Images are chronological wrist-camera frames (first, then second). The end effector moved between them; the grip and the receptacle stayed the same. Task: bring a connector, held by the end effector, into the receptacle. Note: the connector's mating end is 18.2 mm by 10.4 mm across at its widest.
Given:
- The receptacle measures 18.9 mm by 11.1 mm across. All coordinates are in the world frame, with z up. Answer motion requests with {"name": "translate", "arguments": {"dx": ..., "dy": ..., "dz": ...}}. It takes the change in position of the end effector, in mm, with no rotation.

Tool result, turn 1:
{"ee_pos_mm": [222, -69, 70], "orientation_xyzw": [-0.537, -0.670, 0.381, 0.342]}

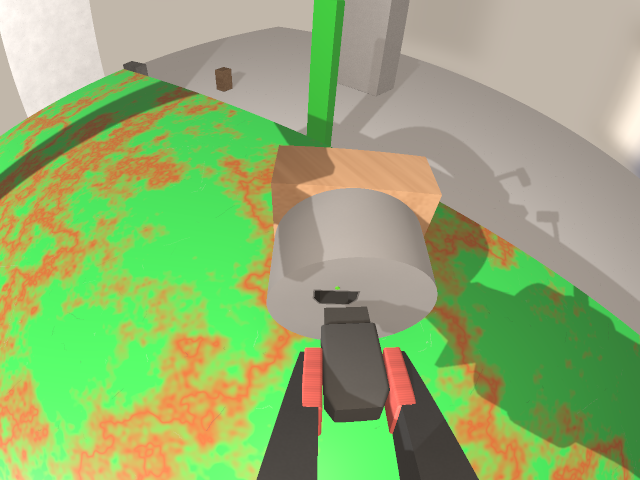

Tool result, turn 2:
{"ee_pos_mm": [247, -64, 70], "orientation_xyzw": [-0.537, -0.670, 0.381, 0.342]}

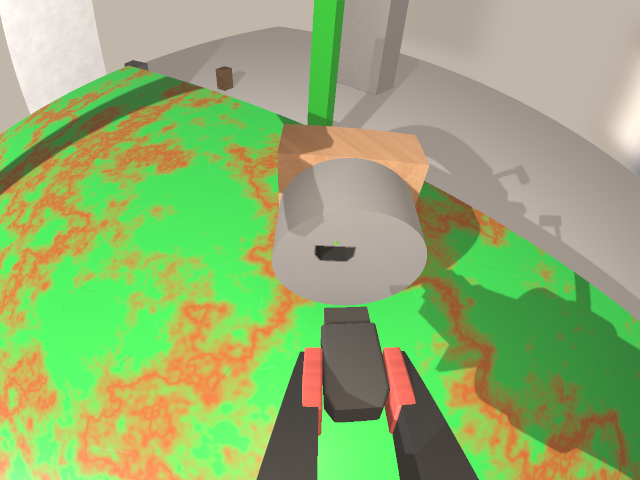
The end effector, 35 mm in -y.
{"name": "translate", "arguments": {"dx": 0, "dy": -35, "dz": 0}}

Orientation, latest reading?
[-0.537, -0.670, 0.381, 0.342]
